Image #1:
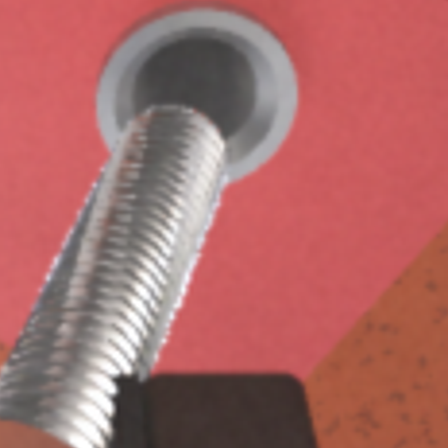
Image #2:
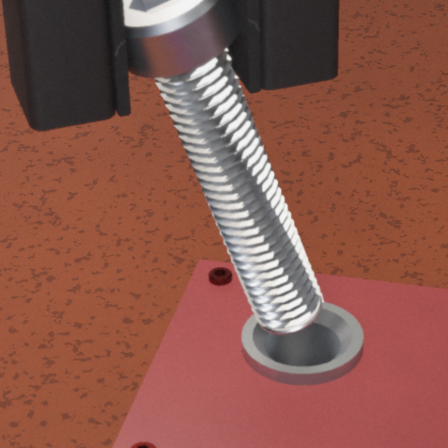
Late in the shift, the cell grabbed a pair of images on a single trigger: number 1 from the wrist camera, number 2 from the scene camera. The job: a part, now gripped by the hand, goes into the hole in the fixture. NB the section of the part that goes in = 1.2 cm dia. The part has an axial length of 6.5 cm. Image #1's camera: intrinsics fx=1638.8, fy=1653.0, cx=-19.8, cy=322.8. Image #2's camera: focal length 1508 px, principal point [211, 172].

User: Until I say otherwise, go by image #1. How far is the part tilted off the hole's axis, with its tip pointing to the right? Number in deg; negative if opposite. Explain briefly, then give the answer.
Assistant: Tip at [174, 154]
30 mm back along its center line: [101, 318]
If it were straight, that would be at [204, 325]
The difference has a component of 100.5 px to the left
At about 11.38 px/mm, that's 100.5 / 11.38 = 8.8 mm
Its back end leans asin(8.8 / 30) = 17° that way, so its tip points to the right
Final answer: 17

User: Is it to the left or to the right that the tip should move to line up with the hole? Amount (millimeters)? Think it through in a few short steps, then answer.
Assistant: Tip at [174, 154], hole at [196, 103]
Gap along the axis ≈ 7.3 mm
Pushed straight in, it lands at [168, 120]
Its miss has a component of 30.8 px to the left
Scale that way ≈ 9.53 px/mm
Offset = 30.8 / 9.53 = 3.2 mm
Final answer: Right, 3.2 mm

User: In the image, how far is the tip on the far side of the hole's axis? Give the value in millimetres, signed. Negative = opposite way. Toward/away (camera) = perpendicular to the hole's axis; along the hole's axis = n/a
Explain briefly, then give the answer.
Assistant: Image #1: tip at [174, 154], hole at [196, 103]
Image #2: tip at [290, 311], hole at [302, 335]
Let g be the gap along the axis, d the offset away from image #1's camera, and s the offset to the right in image #1
s ≈ -3.2 mm
In image #1 it looks 4.6 mm out along the axis: 0.48 g + 0.88 d + 0.02 s = 4.6
In image #2 it looks 4.1 mm out along the axis: 0.8 g - 0.5 d + 0.34 s = 4.1
Solving: g = 7.3 mm, d = 1.3 mm
Final answer: 1.3
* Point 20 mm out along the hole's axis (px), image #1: [217, 202]
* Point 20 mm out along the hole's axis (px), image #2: [302, 239]
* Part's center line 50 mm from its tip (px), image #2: [195, 77]
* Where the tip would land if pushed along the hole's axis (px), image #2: [290, 345]

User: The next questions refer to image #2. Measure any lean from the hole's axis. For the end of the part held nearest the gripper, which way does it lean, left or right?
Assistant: left

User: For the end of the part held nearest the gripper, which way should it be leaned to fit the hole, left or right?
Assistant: right
